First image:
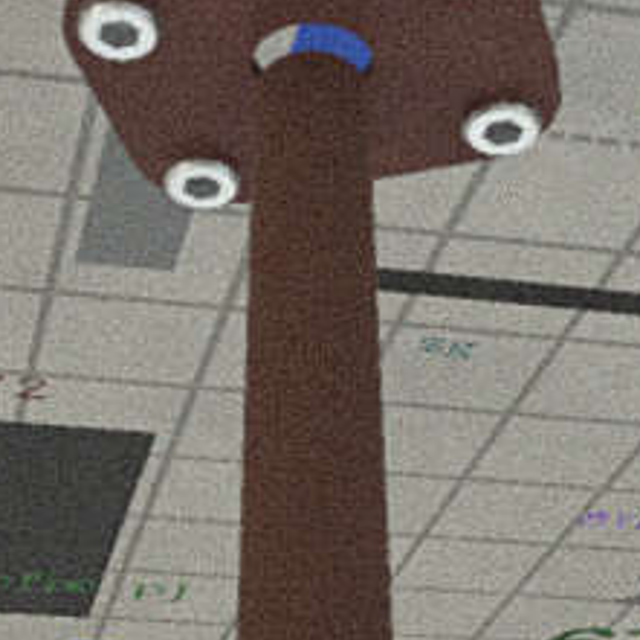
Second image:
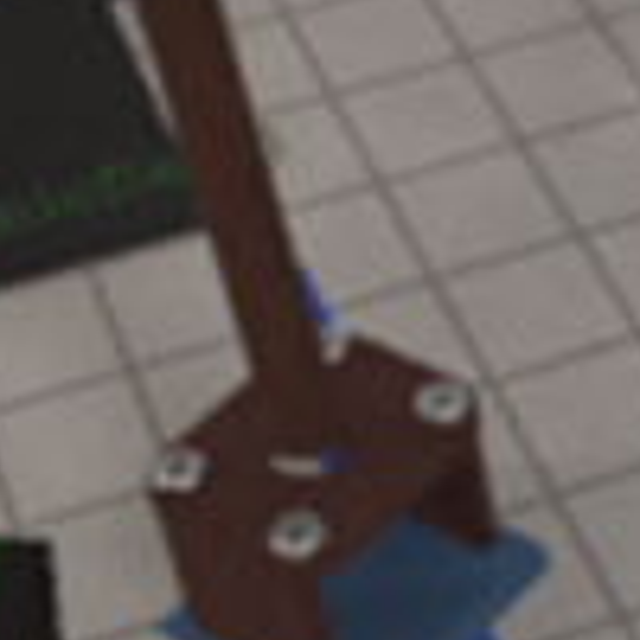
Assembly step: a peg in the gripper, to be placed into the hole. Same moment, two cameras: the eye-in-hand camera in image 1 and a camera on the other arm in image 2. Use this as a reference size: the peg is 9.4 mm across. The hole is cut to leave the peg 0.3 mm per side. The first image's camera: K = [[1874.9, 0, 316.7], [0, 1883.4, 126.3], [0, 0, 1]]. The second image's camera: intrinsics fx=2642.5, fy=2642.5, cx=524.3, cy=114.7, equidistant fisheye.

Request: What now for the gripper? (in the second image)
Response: Swing the peg's back end 3° right and 10° towards the camera, pivoting on its tip. Move the peg 1.2 mm away from the camera. Then guide it straight in.
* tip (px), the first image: x=311, y=96
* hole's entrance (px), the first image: x=312, y=66
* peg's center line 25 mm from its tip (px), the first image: x=312, y=315
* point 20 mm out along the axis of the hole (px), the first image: x=310, y=266
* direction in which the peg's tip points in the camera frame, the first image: [-0.01, -0.63, 0.78]
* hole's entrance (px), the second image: x=309, y=445
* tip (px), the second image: x=311, y=439
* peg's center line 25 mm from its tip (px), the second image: x=257, y=264
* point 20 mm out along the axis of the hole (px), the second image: x=280, y=322
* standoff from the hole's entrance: 2.1 mm
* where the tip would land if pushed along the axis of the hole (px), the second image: x=314, y=451
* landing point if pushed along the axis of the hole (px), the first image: x=311, y=76

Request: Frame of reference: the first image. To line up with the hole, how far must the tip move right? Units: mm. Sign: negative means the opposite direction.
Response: 0.1

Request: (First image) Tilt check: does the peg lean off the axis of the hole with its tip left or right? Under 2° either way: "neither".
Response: neither
